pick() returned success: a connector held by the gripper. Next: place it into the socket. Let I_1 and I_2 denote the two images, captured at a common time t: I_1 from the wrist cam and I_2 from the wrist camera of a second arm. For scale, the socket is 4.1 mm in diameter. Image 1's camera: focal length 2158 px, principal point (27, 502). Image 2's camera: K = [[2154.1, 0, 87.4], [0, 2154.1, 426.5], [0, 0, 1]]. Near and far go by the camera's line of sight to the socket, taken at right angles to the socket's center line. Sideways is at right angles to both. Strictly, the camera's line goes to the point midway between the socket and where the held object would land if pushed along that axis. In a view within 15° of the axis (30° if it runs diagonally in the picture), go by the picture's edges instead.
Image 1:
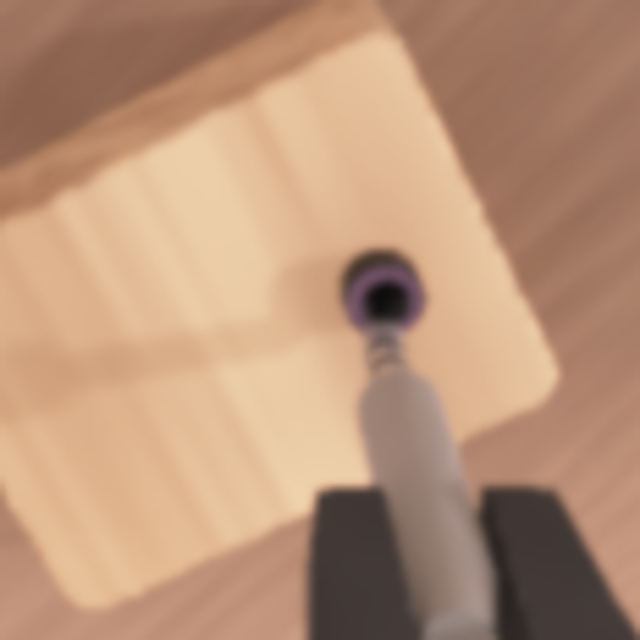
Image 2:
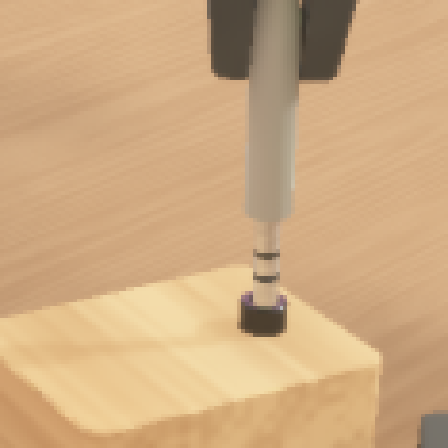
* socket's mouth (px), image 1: (386, 303)
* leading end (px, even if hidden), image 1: (381, 339)
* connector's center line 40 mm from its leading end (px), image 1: (441, 575)
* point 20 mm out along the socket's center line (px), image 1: (421, 396)
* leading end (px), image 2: (264, 304)
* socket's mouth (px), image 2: (264, 299)
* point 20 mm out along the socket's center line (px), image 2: (273, 163)
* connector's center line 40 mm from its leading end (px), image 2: (275, 26)
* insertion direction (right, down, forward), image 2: [-0.02, 0.88, 0.48]
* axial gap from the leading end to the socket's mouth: 1 mm
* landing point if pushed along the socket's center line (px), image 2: (264, 308)
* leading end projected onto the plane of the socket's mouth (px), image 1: (380, 336)
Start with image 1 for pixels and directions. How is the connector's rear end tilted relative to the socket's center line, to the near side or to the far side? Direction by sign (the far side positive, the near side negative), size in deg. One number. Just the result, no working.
+1
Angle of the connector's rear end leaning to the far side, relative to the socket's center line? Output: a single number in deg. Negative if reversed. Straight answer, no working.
+1
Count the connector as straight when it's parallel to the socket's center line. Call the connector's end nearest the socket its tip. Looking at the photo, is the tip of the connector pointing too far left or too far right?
It's pointing too far right.
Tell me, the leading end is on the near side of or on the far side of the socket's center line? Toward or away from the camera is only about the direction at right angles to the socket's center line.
far side
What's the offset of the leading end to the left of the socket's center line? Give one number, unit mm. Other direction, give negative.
+1
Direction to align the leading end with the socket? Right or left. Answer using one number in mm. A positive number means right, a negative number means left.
+1
